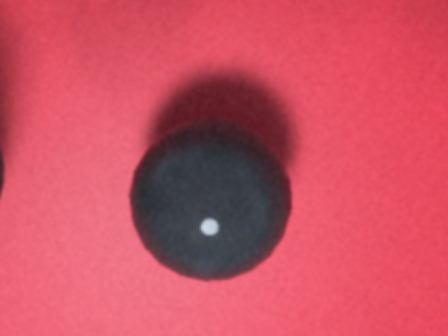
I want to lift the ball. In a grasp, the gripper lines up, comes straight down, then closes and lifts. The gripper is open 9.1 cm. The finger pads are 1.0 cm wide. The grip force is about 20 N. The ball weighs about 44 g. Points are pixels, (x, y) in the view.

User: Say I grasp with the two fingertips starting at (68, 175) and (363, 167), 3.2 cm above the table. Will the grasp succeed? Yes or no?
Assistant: Yes
